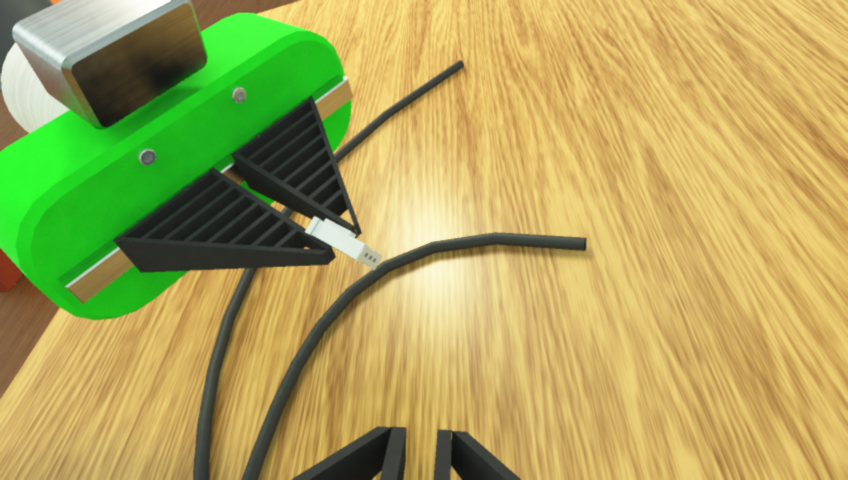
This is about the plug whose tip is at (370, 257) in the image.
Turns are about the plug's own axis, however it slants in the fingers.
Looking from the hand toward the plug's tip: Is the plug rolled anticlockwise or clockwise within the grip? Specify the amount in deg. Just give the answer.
clockwise, 24°
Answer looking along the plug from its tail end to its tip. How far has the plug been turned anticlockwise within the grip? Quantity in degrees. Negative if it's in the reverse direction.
-24
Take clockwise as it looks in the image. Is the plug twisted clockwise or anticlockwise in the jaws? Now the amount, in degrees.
anticlockwise, 24°
